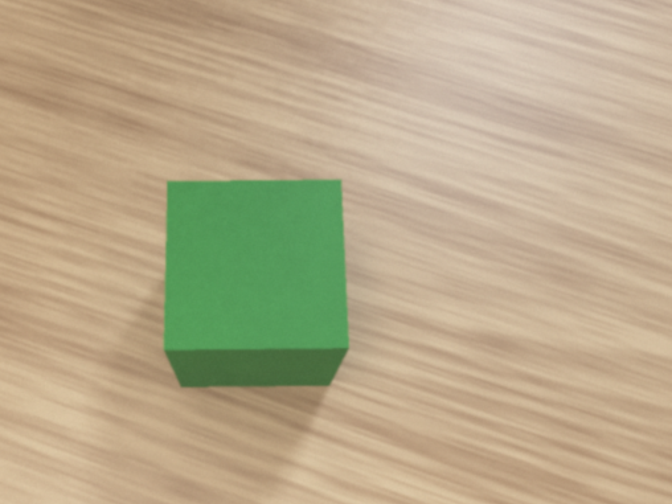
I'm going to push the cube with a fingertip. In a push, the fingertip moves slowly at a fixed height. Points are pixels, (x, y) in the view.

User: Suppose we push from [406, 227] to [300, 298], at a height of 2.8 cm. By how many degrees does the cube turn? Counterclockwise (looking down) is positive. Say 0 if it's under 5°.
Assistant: -19

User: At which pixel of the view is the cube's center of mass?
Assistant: [254, 291]
